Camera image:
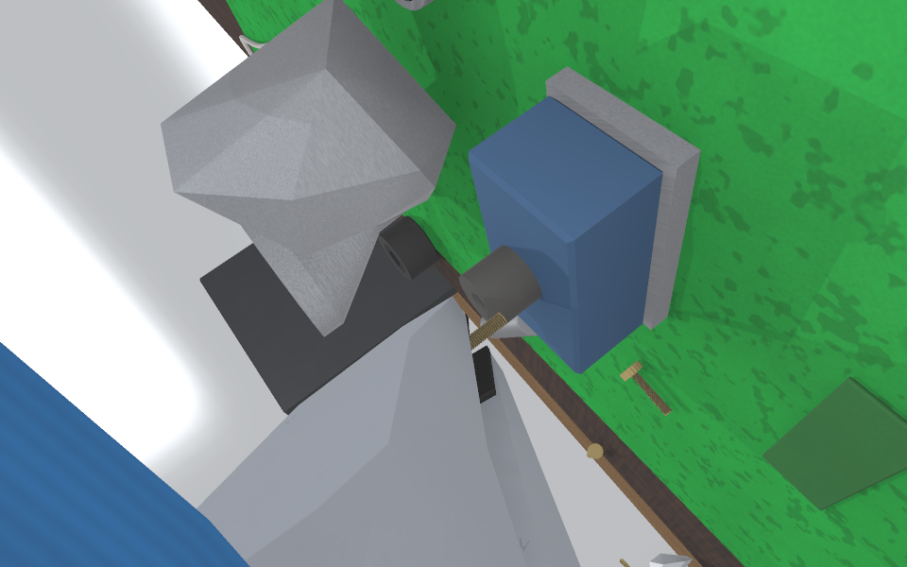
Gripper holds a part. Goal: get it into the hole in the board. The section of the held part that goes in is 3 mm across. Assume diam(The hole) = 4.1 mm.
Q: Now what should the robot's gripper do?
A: Tilt the part's back end 2° towards the camera, pivoting on its tip. Shift the part 5.5 mm up in the image and 10.1 mm away from the camera. Then guide it straight in.
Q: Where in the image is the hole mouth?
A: [479, 302]
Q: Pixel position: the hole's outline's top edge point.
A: [473, 295]
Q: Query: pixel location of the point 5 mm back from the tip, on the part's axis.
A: [483, 332]
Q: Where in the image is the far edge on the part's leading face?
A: [501, 318]
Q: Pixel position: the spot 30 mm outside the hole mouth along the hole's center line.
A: [366, 387]
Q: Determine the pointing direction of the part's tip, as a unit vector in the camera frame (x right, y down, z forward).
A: [0.79, -0.59, 0.16]
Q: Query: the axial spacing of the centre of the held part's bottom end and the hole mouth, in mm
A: 0.2
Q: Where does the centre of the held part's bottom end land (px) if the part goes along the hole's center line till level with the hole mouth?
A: [503, 317]
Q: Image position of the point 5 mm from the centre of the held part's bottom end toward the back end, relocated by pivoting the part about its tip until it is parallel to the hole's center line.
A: [483, 332]
